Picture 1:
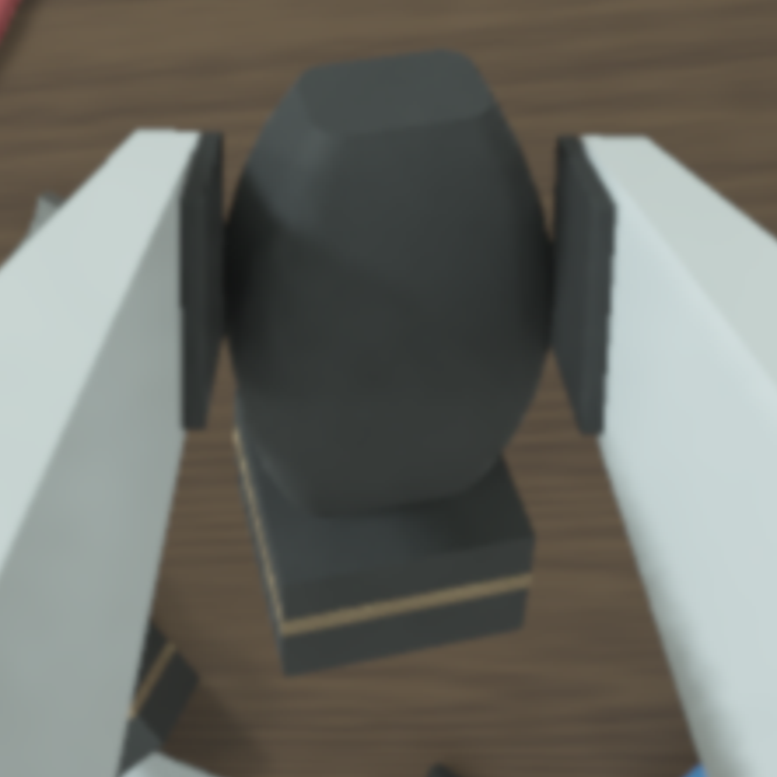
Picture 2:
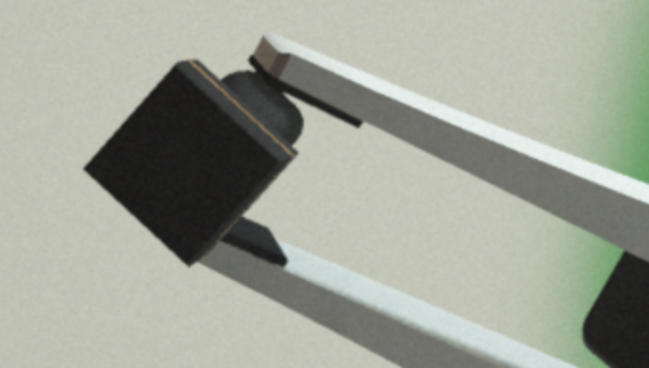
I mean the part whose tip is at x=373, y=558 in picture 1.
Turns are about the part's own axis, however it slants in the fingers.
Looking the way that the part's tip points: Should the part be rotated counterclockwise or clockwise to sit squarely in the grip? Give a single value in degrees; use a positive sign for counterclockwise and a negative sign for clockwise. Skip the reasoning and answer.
-14
